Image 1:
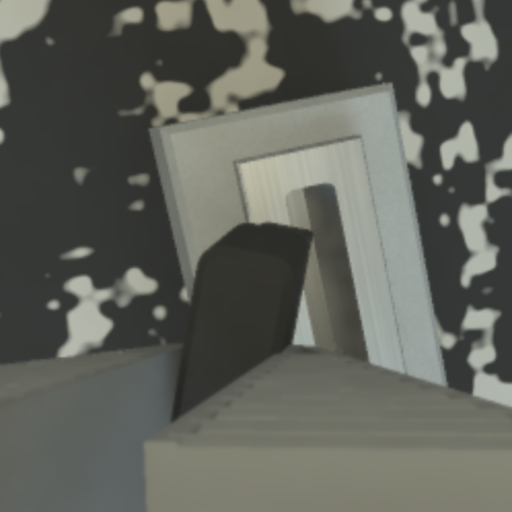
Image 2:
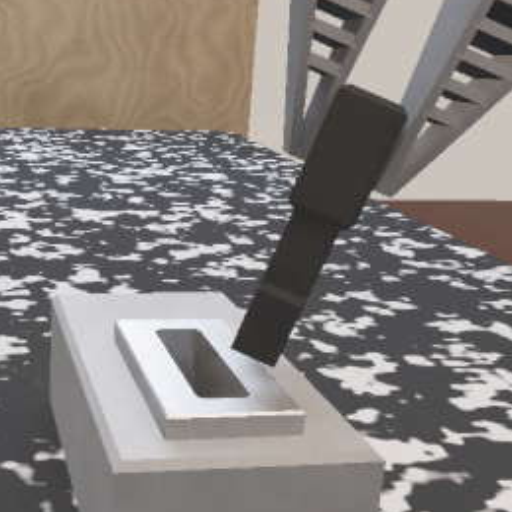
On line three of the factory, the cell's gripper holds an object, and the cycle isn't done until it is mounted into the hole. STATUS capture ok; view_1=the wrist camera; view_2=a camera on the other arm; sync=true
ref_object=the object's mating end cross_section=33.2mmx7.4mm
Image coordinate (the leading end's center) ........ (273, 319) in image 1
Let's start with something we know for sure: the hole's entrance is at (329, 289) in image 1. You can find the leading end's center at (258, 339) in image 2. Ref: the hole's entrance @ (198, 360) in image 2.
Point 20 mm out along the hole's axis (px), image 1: (368, 315)
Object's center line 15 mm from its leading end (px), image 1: (257, 348)
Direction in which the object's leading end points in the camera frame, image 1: [0.02, -0.14, 0.99]
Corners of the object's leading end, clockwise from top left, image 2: (244, 314), (282, 331), (274, 368), (230, 348)
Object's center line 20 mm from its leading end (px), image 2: (310, 227)
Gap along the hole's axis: 2.9 mm
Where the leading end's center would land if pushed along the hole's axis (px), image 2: (256, 355)
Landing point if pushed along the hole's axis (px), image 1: (269, 315)
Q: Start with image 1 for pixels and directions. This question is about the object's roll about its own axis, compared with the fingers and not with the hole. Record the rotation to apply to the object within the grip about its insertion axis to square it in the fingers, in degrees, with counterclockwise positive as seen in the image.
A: +11°
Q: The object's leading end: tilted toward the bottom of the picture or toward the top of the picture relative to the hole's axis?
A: Up
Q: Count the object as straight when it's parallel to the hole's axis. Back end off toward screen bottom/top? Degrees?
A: Toward screen bottom, 2°
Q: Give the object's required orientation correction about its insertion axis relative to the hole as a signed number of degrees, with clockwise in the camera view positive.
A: -22°
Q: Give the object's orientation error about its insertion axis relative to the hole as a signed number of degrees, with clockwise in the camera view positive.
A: 22°
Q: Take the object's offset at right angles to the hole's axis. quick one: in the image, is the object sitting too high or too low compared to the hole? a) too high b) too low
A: b
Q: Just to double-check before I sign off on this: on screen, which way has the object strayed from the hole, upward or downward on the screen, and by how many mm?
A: Downward, 3.6 mm
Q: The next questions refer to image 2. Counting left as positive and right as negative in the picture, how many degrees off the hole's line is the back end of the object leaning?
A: -20°
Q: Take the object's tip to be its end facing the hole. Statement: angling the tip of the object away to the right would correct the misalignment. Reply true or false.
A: true
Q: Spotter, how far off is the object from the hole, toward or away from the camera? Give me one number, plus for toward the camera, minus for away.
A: -4.5 mm
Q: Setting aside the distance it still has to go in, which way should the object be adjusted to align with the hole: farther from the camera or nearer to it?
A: Nearer
